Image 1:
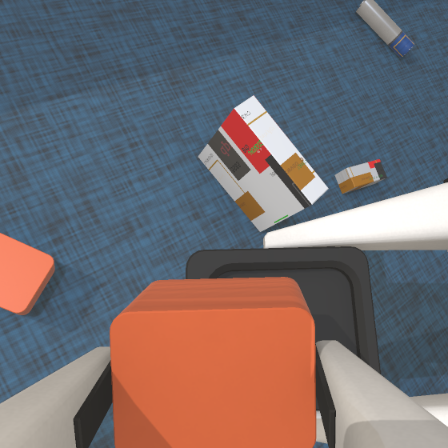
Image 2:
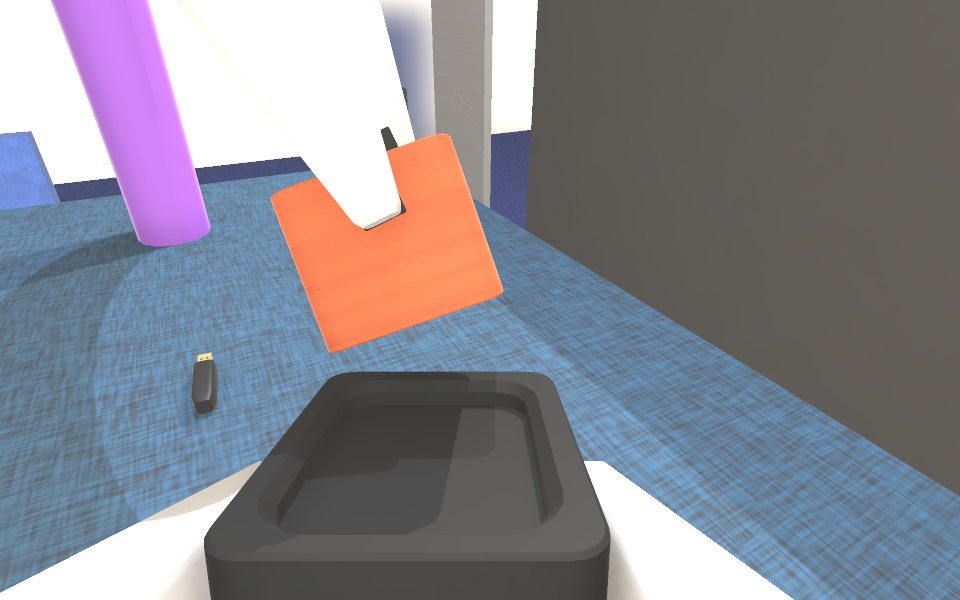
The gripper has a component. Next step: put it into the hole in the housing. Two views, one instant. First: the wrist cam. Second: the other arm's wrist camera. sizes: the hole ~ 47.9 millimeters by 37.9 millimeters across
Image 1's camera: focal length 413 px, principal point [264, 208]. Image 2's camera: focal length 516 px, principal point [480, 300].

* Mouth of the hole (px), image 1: [287, 327]
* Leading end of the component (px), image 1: [224, 335]
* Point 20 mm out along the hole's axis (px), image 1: [300, 327]
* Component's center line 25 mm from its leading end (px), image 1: [215, 379]
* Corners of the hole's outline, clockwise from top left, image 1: [210, 269], [353, 265], [365, 386], [211, 397]
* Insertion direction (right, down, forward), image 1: [-0.13, 0.27, 0.95]
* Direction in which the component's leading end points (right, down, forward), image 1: [-0.02, -0.06, 1.00]
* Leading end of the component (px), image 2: [428, 310]
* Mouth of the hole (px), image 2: [425, 435]
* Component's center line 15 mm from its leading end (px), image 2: [402, 240]
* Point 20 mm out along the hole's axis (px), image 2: [422, 322]
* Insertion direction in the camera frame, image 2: [0.00, 0.98, 0.21]
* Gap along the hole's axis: 17.0 mm
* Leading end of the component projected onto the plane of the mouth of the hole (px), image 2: [429, 389]
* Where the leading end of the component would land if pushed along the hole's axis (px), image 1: [222, 334]

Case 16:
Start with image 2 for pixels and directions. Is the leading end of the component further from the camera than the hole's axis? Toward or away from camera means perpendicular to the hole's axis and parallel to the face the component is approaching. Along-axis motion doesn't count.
Yes

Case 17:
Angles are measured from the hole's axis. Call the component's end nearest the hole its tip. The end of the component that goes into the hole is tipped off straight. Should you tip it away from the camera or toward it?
away

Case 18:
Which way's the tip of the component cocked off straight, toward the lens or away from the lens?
Toward

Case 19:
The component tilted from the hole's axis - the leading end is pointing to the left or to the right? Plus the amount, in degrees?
Right, 18°

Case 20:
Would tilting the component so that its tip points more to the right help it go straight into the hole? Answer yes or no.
no

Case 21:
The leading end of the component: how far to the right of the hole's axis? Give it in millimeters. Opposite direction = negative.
1.0

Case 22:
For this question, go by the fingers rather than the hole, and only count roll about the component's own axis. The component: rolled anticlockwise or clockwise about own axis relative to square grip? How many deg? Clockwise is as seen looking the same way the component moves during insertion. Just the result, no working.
0°
